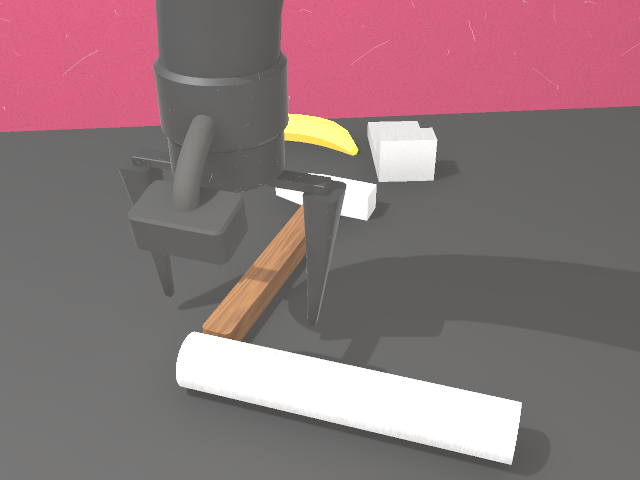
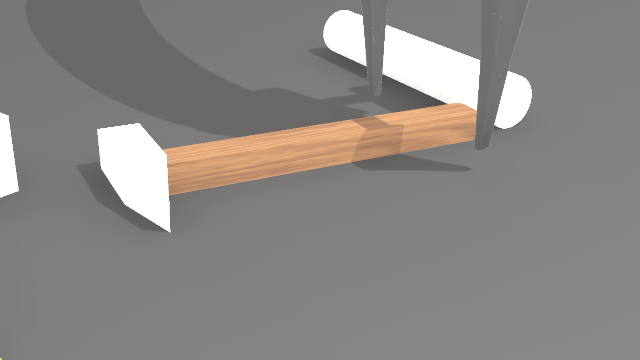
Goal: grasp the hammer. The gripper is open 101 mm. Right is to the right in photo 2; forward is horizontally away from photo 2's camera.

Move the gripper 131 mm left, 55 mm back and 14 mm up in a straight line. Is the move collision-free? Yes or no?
Yes
